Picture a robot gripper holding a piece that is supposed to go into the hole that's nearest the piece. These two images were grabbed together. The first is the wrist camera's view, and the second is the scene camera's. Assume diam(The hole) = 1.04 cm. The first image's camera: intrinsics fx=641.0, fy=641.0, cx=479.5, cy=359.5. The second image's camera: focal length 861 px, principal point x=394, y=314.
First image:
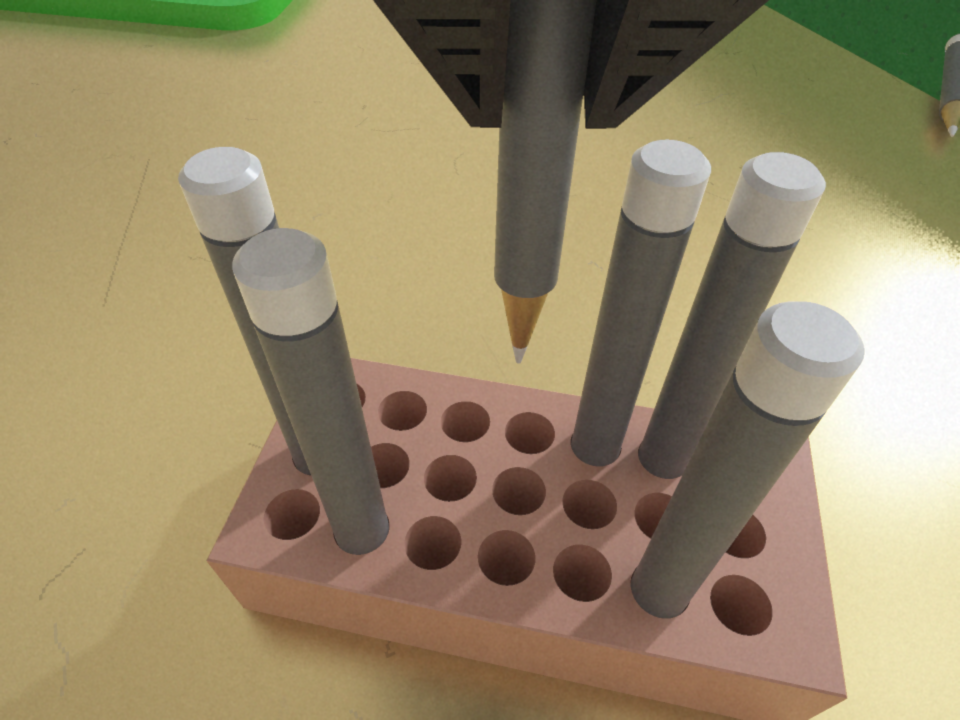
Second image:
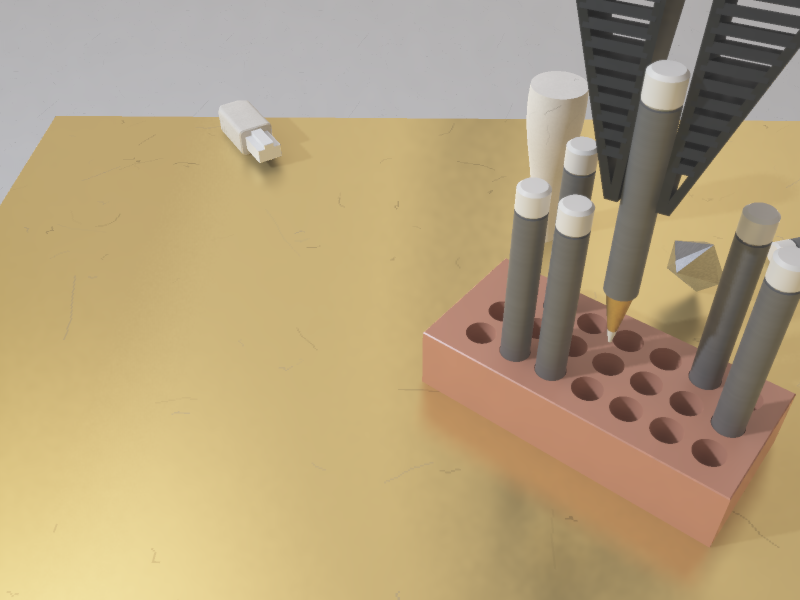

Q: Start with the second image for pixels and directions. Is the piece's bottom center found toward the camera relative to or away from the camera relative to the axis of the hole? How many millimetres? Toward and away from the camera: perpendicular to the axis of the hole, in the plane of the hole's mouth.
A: toward, 0.5 mm
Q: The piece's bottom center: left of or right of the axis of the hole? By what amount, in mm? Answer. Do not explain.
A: right, 3.5 mm
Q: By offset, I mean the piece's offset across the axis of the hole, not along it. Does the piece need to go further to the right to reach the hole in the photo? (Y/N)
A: N
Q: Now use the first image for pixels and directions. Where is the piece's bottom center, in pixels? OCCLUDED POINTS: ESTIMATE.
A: x=518, y=361
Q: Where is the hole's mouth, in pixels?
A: x=529, y=432
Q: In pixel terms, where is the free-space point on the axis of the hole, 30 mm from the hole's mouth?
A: x=541, y=335
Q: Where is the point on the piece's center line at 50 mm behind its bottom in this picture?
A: x=541, y=92
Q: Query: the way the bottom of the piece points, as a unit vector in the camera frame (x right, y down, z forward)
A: [-0.01, 0.65, 0.76]
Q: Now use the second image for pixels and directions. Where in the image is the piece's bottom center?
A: x=609, y=341
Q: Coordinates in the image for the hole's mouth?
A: x=587, y=388
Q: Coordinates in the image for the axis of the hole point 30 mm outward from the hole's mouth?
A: x=601, y=320
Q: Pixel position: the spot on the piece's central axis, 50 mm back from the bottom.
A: x=639, y=204
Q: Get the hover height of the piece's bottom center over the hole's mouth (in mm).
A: 23.0 mm
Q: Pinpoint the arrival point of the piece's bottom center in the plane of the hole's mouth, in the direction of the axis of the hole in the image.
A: x=598, y=392
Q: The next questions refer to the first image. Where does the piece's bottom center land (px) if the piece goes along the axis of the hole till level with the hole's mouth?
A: x=512, y=432
